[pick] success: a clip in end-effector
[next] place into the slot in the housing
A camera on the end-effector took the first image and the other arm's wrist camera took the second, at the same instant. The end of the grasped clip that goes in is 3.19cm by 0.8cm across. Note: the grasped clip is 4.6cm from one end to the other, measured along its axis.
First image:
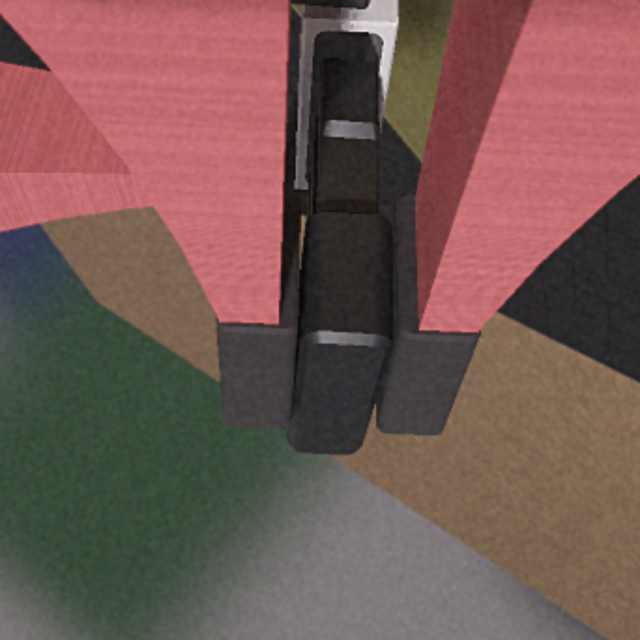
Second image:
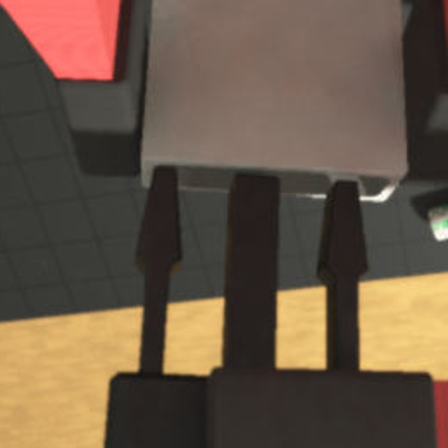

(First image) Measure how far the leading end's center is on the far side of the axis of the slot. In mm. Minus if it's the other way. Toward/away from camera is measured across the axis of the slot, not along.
2.4
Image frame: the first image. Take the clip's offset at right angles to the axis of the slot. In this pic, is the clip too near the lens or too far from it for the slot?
Too far
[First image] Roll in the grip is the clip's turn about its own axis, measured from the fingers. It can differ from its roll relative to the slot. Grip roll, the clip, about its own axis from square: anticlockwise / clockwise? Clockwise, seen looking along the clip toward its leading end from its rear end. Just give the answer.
Clockwise
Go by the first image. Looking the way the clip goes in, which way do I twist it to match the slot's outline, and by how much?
Counterclockwise, 2°
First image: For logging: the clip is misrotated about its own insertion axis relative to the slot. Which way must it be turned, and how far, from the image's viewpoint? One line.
counterclockwise 2 degrees
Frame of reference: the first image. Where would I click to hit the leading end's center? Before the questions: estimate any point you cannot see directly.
(340, 128)
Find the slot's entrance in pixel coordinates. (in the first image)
(340, 116)
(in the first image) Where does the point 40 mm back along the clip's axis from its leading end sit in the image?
(335, 363)
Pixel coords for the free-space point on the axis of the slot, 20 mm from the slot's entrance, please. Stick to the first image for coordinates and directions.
(339, 226)
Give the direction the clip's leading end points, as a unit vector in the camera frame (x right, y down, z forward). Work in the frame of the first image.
[0.04, -0.89, 0.45]
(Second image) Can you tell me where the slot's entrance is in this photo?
(270, 181)
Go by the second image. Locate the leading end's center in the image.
(253, 182)
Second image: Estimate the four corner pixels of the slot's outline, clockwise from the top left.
(152, 163), (393, 177), (377, 198), (152, 185)
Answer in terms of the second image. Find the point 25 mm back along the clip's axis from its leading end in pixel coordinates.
(247, 361)
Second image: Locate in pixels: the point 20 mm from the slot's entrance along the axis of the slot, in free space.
(267, 322)
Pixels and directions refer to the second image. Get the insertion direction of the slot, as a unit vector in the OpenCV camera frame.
[0.03, -0.93, 0.36]
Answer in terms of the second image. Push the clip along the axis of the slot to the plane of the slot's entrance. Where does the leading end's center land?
(253, 180)
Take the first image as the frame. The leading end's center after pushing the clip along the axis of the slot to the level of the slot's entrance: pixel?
(340, 127)
